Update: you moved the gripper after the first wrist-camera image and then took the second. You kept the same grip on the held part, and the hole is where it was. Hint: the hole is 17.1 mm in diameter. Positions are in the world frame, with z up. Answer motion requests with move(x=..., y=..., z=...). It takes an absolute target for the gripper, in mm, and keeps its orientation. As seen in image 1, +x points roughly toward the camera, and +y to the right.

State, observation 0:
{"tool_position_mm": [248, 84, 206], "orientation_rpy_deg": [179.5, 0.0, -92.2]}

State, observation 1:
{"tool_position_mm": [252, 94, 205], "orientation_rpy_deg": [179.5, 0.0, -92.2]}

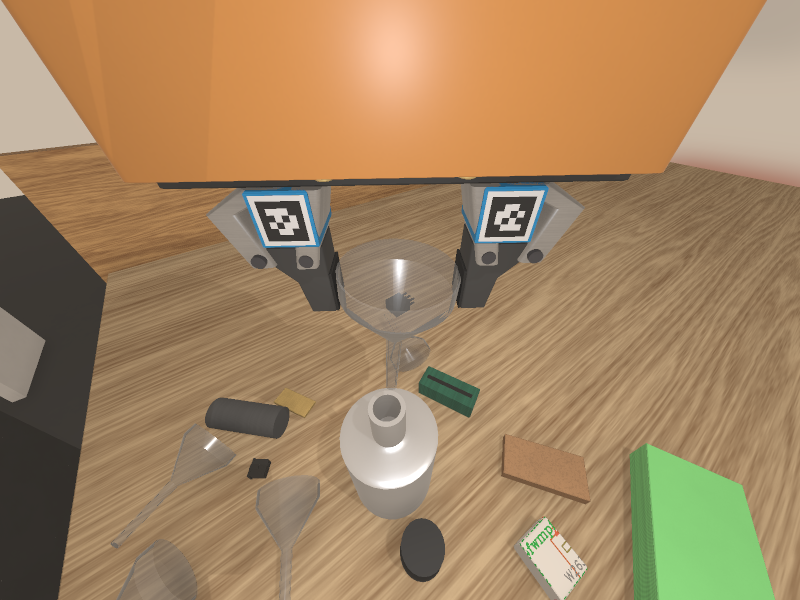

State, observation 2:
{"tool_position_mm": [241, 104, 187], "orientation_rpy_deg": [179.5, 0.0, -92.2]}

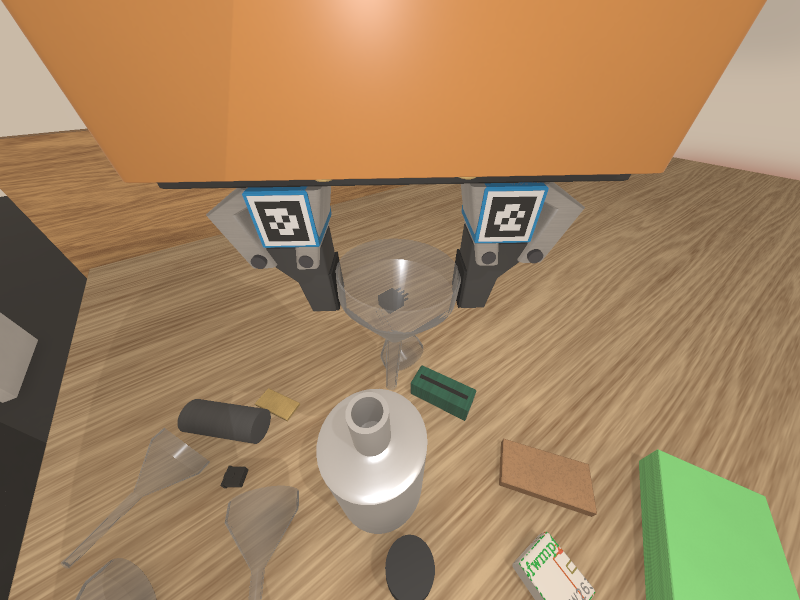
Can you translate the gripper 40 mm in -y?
move(x=241, y=64, z=187)
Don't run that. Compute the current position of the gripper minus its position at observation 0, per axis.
[-7, 20, -19]
